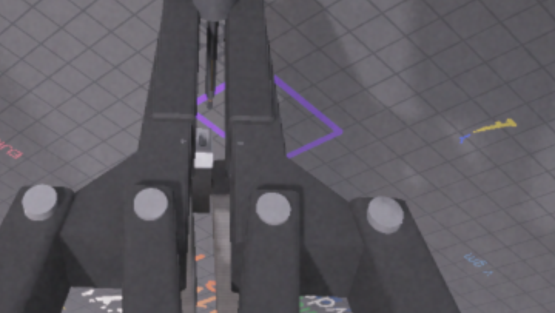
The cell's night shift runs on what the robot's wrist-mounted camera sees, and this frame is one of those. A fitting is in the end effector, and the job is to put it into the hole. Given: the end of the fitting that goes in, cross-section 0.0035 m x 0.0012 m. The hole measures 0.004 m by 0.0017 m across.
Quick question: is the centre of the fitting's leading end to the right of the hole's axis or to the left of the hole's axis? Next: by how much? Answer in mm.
Right, 1.2 mm
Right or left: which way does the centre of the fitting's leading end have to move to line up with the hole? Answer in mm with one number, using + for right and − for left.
-1.2
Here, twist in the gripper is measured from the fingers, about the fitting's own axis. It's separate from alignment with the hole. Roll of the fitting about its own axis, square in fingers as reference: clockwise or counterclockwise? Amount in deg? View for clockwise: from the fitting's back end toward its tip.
Hard to tell from this view: somewhere between 16° clockwise and 13° counterclockwise. I'd look again from closer, or from another side.
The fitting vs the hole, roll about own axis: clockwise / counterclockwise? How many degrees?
Can't tell exactly from this view: probably between 17° clockwise and 12° counterclockwise. I'd look again from closer, or from another side.
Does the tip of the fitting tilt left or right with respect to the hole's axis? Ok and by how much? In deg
0°
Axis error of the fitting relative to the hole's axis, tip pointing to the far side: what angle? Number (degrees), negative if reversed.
0
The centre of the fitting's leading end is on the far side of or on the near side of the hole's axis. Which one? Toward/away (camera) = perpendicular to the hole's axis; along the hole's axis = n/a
Far side
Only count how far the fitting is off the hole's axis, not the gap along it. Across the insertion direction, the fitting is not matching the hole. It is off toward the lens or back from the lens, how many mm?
Back from the lens, 3.6 mm.
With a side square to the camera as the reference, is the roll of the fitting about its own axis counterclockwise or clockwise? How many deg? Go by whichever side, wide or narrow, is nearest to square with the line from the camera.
Unclear from this view: somewhere between 7° clockwise and 21° counterclockwise. A closer look or another angle would help.
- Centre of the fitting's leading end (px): [209, 103]
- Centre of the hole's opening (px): [202, 139]
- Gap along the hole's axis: 7.8 mm
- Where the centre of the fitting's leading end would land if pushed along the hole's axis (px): [208, 126]
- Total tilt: 0°
